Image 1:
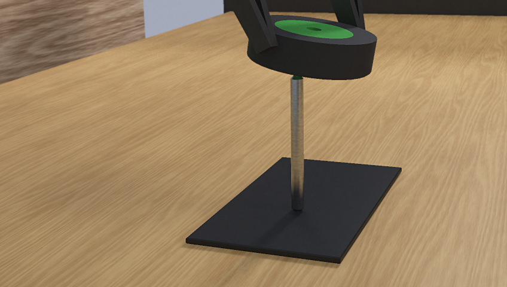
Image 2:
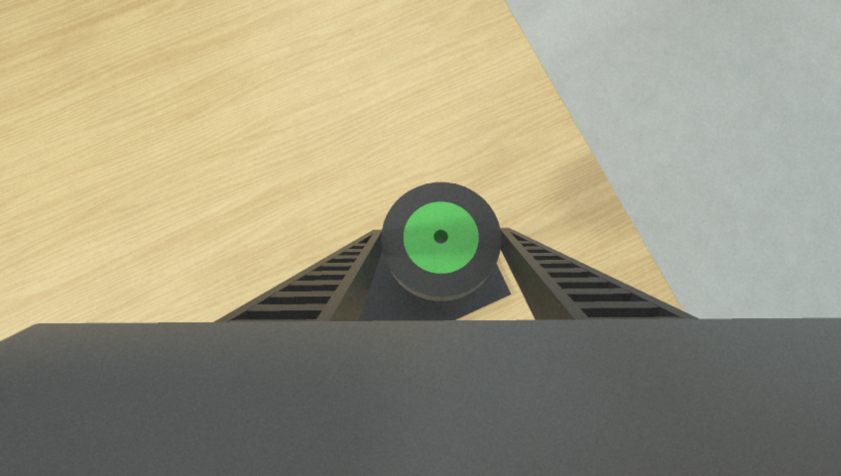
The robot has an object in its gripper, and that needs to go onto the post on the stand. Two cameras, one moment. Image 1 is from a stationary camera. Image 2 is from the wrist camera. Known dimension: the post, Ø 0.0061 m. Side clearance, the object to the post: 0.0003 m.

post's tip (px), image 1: (296, 75)
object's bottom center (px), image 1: (308, 62)
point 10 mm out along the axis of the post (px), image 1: (296, 54)
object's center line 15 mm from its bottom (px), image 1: (313, 29)
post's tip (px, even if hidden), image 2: (432, 267)
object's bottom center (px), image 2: (440, 245)
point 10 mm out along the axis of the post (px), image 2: (433, 266)
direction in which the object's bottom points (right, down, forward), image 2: [0.04, 0.30, 0.95]
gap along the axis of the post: 7.7 mm
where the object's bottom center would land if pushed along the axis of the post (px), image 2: (439, 247)
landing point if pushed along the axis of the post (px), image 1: (308, 79)
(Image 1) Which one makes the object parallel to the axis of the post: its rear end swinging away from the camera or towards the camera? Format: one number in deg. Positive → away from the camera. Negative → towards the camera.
+3
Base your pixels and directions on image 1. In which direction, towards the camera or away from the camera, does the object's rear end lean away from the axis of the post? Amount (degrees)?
towards, 3 deg
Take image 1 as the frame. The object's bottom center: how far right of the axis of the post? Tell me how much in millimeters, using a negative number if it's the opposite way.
+5.4
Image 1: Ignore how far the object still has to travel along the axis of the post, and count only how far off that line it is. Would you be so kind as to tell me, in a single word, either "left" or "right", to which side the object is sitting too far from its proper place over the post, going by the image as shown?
right
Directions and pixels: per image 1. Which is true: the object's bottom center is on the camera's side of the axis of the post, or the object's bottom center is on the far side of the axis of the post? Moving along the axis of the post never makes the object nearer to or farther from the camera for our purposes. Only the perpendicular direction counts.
camera's side
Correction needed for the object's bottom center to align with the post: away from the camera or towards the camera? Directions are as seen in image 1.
away
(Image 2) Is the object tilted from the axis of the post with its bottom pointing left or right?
right
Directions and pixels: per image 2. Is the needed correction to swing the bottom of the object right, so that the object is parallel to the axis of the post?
no
